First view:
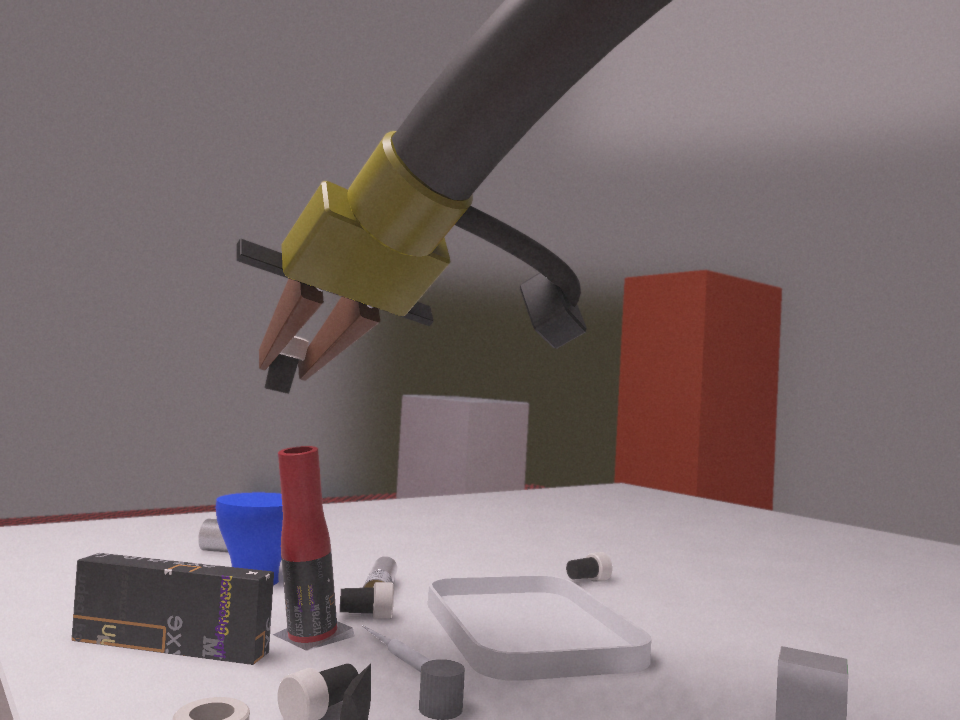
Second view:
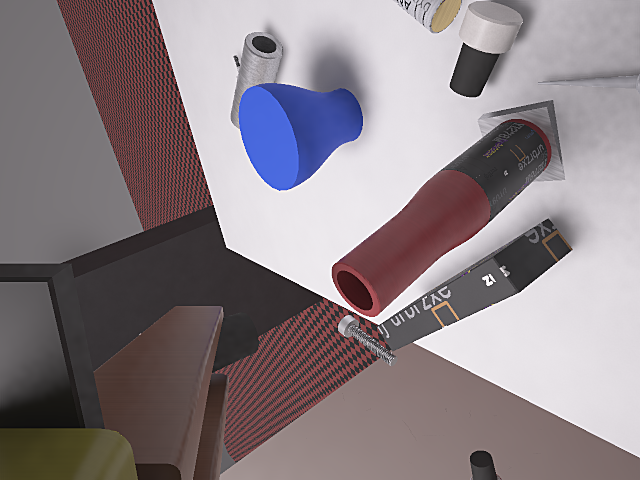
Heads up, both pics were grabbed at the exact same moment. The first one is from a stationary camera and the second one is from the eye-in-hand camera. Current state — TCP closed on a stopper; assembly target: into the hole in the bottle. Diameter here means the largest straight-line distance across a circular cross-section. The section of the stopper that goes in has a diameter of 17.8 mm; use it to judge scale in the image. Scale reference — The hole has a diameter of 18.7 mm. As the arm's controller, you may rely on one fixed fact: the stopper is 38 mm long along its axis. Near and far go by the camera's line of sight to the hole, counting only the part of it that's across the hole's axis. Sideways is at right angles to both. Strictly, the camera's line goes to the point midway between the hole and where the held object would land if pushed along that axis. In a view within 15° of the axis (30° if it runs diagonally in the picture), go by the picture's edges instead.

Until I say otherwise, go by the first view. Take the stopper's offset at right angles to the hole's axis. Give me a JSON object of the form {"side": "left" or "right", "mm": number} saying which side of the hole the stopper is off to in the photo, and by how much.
{"side": "left", "mm": 10.5}

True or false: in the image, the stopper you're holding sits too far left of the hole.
True

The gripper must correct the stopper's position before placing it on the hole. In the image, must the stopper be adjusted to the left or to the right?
To the right

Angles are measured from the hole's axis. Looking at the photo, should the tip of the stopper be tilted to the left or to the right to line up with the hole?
To the right.

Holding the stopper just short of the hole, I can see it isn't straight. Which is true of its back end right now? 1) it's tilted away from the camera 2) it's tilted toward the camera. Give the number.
1

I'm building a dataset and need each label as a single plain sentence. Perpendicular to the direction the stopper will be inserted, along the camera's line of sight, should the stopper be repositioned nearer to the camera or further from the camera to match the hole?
It should be repositioned nearer to the camera.

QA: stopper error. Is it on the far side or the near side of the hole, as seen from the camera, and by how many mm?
Far side, 20.9 mm
